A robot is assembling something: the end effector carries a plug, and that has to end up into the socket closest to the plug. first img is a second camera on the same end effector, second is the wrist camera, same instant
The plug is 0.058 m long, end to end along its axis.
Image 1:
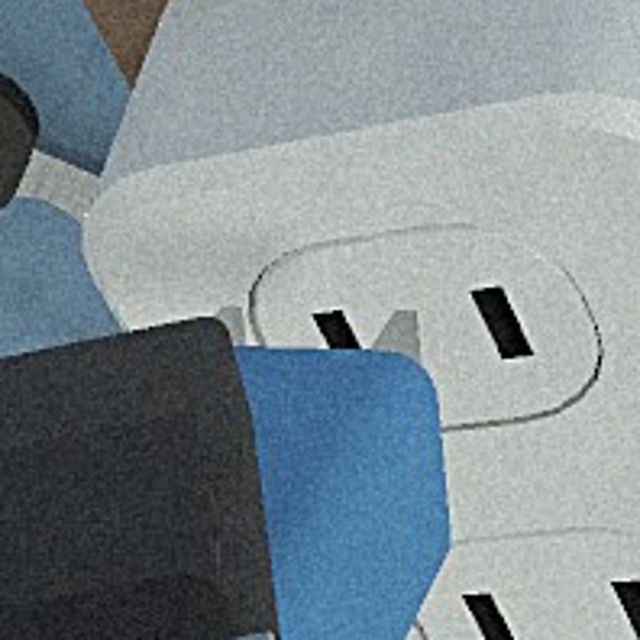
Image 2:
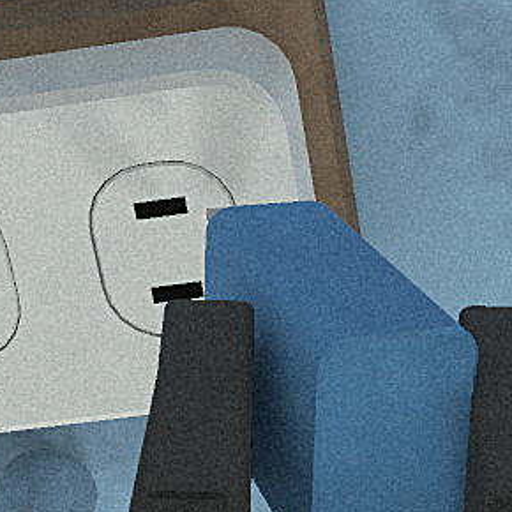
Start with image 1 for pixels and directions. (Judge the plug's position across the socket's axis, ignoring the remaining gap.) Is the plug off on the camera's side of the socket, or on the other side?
the camera's side
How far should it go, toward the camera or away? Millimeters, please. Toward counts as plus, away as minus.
-7.4 mm
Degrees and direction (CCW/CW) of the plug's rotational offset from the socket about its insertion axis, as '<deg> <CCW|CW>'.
11 CW
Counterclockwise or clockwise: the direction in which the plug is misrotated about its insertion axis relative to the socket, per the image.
clockwise
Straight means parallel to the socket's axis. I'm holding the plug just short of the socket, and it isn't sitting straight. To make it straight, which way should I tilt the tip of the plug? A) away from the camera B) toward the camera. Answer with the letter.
B
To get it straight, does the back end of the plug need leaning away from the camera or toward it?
Away from the camera
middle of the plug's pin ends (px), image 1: (323, 347)
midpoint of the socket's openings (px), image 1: (421, 334)
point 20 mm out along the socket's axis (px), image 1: (374, 535)
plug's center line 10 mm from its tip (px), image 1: (282, 406)
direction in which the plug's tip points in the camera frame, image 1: [0.39, -0.36, 0.85]
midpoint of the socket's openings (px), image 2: (169, 250)
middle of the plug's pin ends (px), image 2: (228, 257)
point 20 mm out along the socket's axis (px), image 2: (147, 309)
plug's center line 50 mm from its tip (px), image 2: (366, 427)
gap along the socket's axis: 10.6 mm
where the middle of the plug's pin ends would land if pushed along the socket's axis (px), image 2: (235, 229)
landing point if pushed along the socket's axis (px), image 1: (351, 245)
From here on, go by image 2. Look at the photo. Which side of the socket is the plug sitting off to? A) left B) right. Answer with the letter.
B
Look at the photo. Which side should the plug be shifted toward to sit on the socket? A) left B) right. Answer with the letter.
A
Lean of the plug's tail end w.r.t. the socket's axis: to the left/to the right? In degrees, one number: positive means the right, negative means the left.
20
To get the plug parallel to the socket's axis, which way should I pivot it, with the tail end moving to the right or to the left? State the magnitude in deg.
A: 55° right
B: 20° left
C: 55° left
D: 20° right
B
